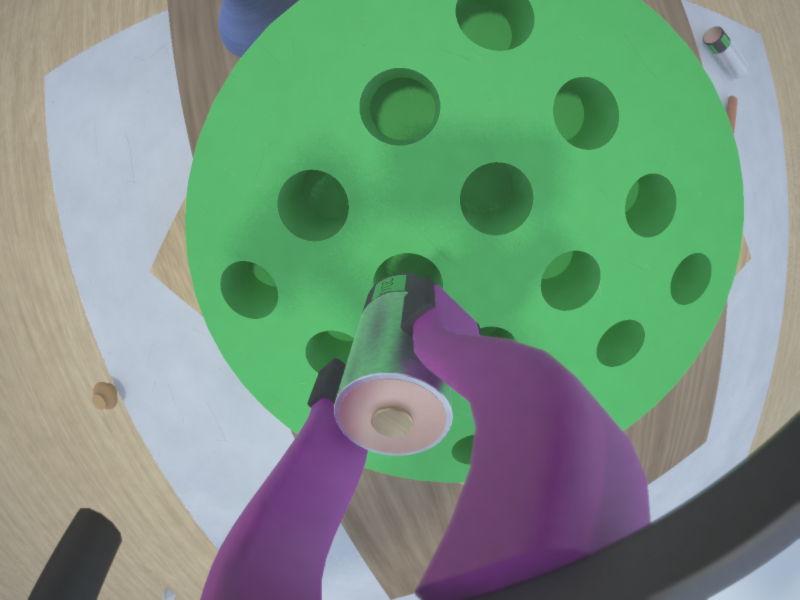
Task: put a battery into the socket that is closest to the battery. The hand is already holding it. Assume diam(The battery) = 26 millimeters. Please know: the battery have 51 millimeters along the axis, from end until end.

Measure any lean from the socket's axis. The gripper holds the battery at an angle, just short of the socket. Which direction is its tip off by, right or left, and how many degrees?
Right, 2 degrees
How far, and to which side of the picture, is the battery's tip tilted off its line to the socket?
2° to the right
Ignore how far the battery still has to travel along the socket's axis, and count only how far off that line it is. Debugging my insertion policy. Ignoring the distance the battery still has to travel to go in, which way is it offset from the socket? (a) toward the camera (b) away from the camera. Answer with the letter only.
a
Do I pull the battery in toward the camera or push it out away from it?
Push it out away from the camera, 2 mm.
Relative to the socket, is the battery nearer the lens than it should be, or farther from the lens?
Nearer
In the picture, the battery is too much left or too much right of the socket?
Too much left
